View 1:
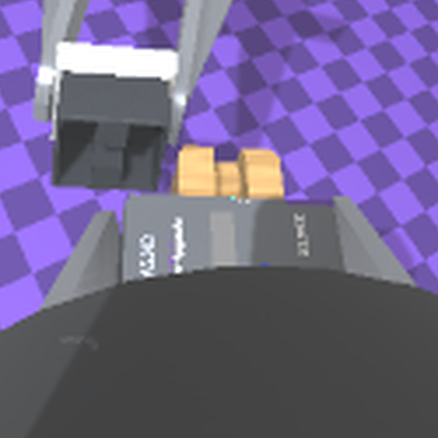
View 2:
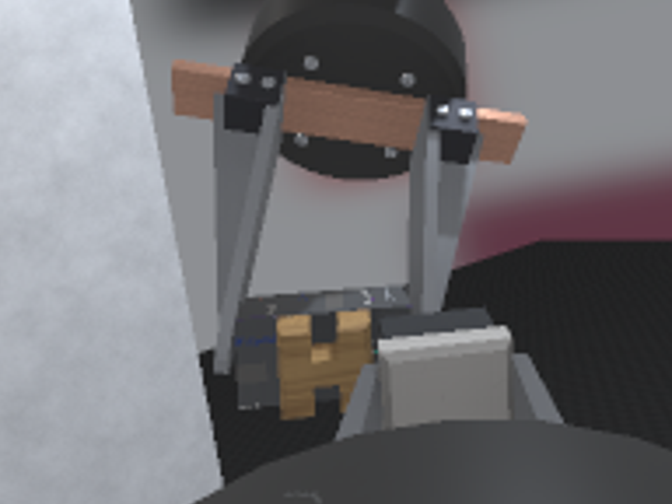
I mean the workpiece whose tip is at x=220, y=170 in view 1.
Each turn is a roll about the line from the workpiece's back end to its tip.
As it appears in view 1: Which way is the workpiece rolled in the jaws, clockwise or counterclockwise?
clockwise
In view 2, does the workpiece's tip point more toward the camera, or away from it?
toward
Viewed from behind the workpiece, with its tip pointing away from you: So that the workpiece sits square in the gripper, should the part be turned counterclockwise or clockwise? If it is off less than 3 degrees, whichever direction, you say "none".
counterclockwise
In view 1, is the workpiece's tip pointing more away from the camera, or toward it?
away
